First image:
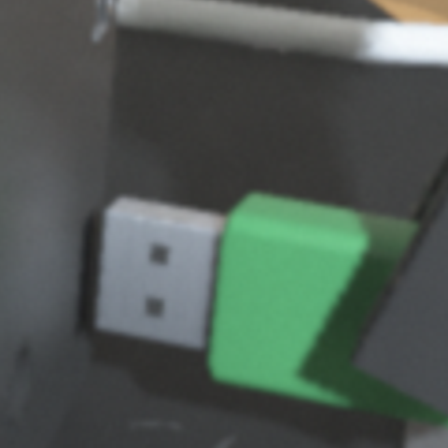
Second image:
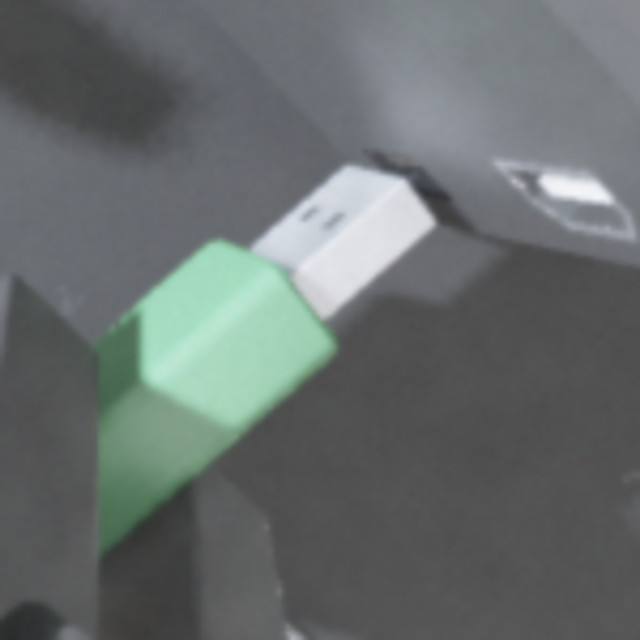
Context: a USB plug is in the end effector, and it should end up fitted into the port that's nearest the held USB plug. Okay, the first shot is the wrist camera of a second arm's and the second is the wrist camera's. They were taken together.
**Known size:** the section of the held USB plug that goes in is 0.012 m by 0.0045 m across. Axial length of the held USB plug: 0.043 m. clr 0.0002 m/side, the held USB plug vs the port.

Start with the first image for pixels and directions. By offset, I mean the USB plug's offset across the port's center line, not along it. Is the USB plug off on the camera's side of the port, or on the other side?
the camera's side
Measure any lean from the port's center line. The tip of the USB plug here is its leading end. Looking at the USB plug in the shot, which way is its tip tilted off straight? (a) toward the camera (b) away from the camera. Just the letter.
b
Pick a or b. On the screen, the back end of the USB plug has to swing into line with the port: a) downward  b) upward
b
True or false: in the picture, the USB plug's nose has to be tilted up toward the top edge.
False
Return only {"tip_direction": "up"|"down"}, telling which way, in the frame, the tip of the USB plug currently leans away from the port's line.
{"tip_direction": "up"}
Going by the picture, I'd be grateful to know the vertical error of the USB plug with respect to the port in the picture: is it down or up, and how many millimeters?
Up, 2 mm
